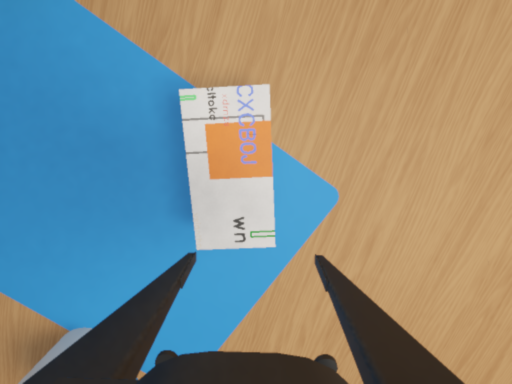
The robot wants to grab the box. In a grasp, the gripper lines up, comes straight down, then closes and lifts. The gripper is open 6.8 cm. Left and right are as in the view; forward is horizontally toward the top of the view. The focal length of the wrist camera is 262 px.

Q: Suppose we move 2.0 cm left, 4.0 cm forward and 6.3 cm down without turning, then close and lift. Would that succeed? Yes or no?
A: Yes

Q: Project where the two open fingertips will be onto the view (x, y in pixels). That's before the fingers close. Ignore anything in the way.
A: (187, 170) and (274, 172)

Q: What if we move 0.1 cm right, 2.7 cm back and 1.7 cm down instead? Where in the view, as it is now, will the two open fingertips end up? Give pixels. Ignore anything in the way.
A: (206, 281) and (308, 283)

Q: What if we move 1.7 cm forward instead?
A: (194, 228) and (316, 231)

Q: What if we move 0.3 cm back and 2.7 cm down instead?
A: (206, 241) and (306, 243)

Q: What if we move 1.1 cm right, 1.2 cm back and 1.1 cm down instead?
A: (219, 265) and (328, 268)
